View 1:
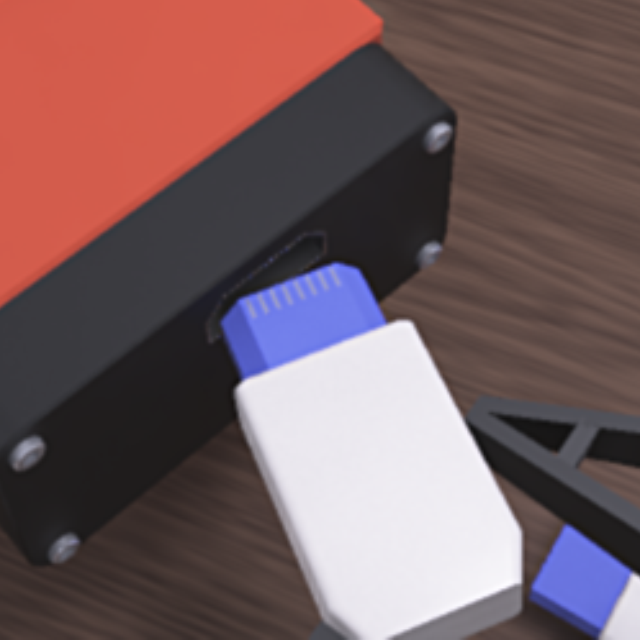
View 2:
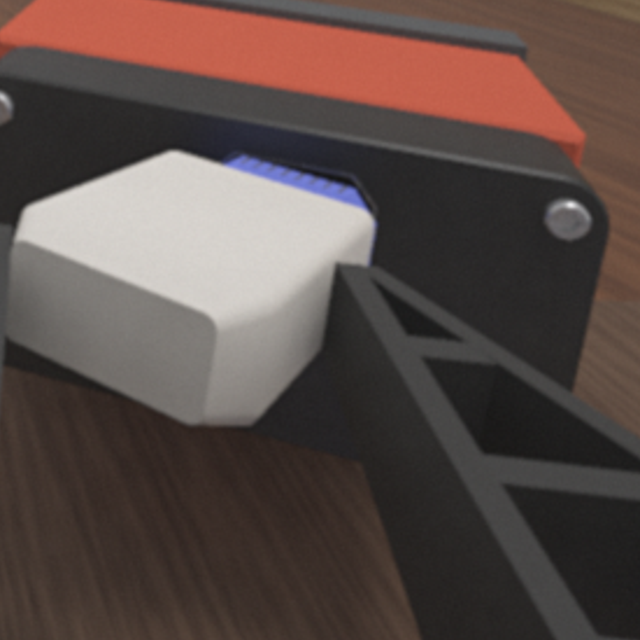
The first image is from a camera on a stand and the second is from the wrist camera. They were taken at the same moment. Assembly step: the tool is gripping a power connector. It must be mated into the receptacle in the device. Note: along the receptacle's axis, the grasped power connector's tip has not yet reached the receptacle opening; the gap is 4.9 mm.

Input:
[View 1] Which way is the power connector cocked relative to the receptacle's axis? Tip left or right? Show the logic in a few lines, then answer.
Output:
Tip at (290, 297)
50 mm back along its center line: (431, 597)
If it were straight, that would be at (534, 547)
The difference has a component of 107.4 px left
At about 7.7 px/mm, that's 107.4 / 7.7 = 13.9 mm
Its tail end leans asin(13.9 / 50) = 16° that way, so its tip points right
Final answer: right
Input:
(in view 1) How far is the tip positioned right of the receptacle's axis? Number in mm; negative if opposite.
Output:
0.7
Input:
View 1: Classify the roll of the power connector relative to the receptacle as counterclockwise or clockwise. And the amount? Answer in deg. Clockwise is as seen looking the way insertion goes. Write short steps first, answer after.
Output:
Across its tip, its midline runs from (220, 323) to (358, 271)
Matched to the receptacle, that would run from (220, 323) to (358, 271)
So it's rolled about 0°
Final answer: 0 degrees
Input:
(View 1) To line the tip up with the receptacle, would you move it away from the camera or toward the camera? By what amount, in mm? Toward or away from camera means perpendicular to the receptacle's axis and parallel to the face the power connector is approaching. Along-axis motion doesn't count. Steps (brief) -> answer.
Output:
View 1: tip at (290, 297), receptacle at (266, 281)
View 2: tip at (292, 204), receptacle at (287, 198)
Let g be the gap along the axis, d the offset away from view 1's camera, and s the offset to the right in view 1
s ≈ 0.7 mm
In view 1 it looks 4.1 mm out along the axis: 0.92 g + 0.38 d = 4.1
In view 2 it looks 0.8 mm out along the axis: 0.38 g + 0.91 d - 0.15 s = 0.8
Solving: g = 4.9 mm, d = -1.0 mm
Final answer: 1.0 mm away
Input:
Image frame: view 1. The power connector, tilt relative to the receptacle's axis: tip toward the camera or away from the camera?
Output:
away
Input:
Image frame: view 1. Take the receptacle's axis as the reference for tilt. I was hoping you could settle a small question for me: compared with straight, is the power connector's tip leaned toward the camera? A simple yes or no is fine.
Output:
No
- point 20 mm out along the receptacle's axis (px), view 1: (357, 373)
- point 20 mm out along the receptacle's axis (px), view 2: (288, 262)
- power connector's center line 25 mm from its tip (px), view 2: (223, 248)
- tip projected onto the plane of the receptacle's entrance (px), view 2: (291, 190)
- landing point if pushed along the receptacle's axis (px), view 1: (268, 275)
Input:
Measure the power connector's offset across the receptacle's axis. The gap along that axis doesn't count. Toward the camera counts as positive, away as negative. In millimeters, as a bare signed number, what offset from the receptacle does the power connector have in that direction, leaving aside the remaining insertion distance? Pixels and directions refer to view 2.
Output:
1.2
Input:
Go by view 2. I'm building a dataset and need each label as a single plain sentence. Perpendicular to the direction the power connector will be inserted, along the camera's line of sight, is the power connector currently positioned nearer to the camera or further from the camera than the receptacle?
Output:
It is positioned nearer to the camera.
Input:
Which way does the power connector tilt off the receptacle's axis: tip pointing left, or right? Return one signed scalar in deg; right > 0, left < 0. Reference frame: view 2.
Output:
18
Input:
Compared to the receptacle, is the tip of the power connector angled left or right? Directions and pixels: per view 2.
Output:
Right.
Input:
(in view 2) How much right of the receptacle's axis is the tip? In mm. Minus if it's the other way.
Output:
0.6
